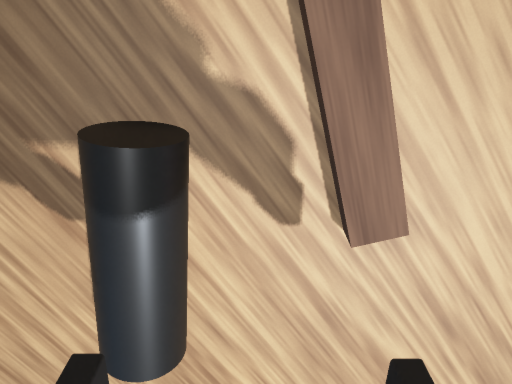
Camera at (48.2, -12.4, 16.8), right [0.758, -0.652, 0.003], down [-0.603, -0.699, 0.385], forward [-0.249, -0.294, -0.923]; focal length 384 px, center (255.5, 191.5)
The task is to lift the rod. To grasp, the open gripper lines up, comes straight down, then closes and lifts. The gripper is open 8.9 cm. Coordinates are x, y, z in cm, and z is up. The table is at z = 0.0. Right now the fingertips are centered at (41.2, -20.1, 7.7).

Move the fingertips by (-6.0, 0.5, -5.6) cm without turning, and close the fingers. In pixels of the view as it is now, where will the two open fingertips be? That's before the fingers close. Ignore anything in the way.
(61, 336) and (242, 339)

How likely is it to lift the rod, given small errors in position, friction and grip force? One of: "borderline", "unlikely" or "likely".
likely

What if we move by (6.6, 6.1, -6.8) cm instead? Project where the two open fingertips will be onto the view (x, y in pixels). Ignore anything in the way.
(161, 68) and (385, 73)

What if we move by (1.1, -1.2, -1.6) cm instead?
(169, 345) and (415, 349)

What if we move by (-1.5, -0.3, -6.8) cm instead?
(141, 282) and (319, 285)

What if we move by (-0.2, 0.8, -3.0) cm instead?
(116, 304) and (345, 308)
